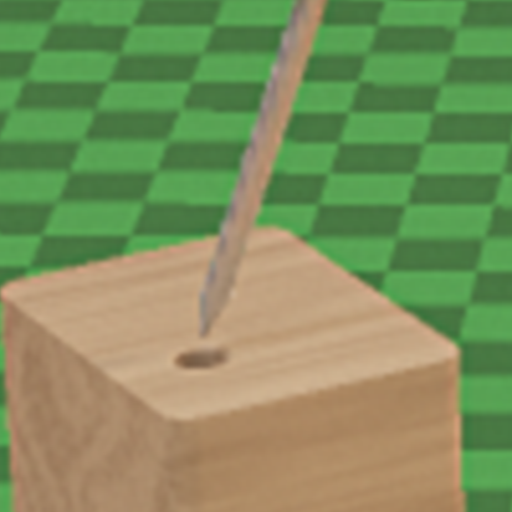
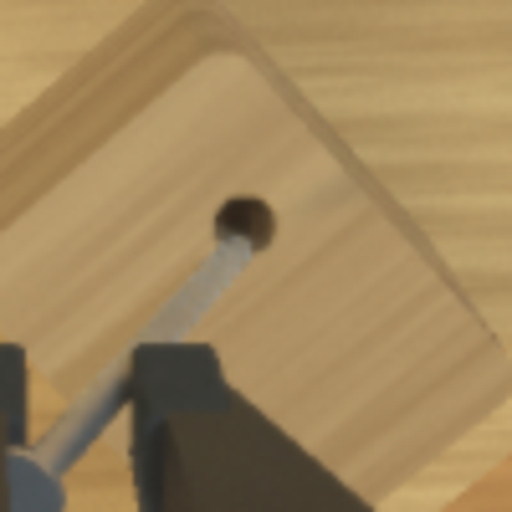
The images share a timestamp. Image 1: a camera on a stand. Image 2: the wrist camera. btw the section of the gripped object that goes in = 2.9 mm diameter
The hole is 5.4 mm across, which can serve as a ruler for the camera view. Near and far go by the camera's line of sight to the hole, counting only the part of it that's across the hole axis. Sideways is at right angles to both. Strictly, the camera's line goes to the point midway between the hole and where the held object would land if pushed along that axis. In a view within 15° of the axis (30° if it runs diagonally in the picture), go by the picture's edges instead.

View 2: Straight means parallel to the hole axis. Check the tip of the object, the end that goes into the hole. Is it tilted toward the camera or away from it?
Away from it
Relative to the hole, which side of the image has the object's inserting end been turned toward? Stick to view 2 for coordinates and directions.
Right
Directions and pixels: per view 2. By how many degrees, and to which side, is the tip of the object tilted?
18° to the right
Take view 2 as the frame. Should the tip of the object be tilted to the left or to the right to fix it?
The tip should be tilted to the left.
